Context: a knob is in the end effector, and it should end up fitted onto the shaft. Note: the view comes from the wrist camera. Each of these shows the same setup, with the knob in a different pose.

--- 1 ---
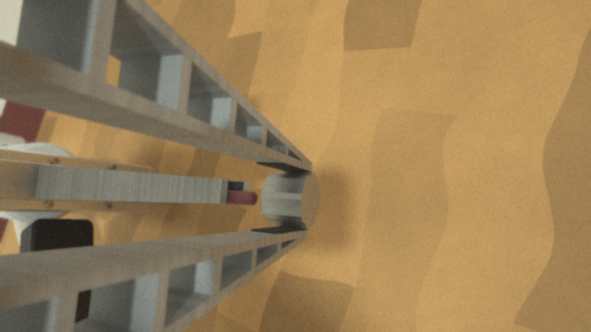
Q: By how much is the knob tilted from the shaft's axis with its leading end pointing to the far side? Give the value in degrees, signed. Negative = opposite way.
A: -3
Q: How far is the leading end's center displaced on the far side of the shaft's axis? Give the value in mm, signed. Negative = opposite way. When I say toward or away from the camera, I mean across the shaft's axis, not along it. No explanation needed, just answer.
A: 1.4
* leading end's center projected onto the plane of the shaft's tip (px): x=257, y=196
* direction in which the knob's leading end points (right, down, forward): [-0.93, -0.03, 0.38]
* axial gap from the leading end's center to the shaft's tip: 7.4 mm

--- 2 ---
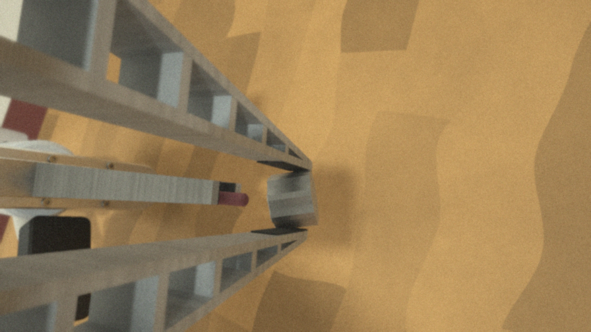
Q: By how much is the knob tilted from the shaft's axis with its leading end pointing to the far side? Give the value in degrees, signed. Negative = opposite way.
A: -16
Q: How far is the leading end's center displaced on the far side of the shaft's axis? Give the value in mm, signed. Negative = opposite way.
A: -0.1
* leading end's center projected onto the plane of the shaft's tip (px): x=246, y=200
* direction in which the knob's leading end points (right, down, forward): [-0.98, 0.15, 0.13]
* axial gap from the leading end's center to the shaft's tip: 12.9 mm

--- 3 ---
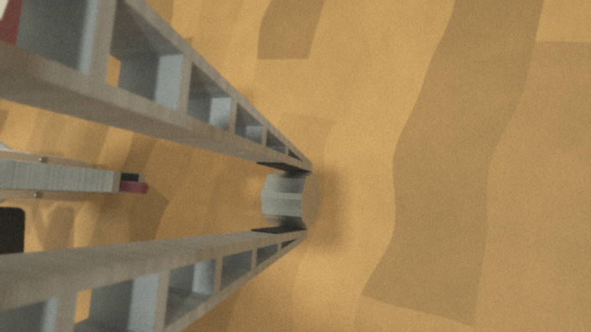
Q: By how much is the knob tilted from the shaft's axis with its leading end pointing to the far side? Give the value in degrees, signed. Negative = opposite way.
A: 0
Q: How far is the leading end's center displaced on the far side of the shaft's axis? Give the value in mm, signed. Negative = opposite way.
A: 0.0
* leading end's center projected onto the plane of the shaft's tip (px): x=145, y=188
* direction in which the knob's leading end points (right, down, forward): [-0.93, -0.03, 0.38]
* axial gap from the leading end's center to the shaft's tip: 67.7 mm

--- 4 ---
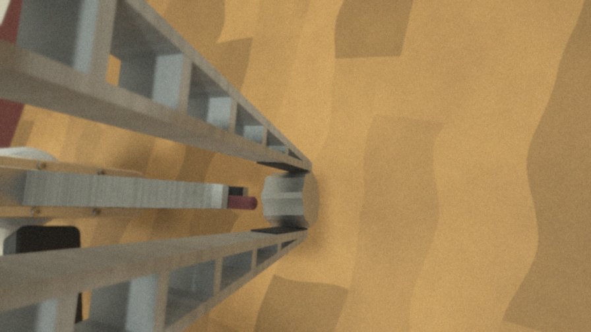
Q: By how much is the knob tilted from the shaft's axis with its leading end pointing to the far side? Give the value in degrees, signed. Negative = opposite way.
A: -1
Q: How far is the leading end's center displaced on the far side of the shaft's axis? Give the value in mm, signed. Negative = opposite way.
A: -1.2
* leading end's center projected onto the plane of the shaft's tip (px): x=254, y=198
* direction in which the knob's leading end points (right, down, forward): [-0.94, 0.06, 0.35]
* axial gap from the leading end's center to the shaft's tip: 8.4 mm

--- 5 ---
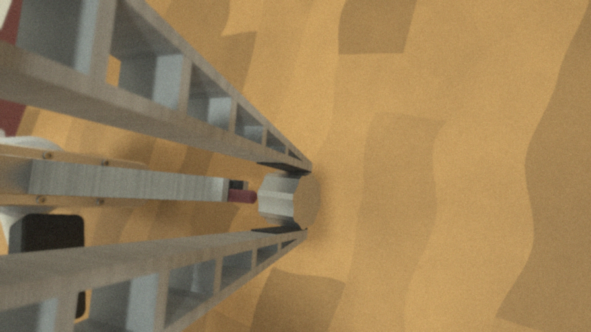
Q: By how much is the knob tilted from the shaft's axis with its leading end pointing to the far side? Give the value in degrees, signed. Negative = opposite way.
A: 10
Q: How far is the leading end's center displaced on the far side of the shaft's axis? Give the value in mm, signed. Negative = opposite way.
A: -1.2
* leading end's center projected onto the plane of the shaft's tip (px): x=253, y=195
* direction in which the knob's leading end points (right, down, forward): [-0.84, -0.06, 0.54]
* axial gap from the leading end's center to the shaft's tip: 9.1 mm
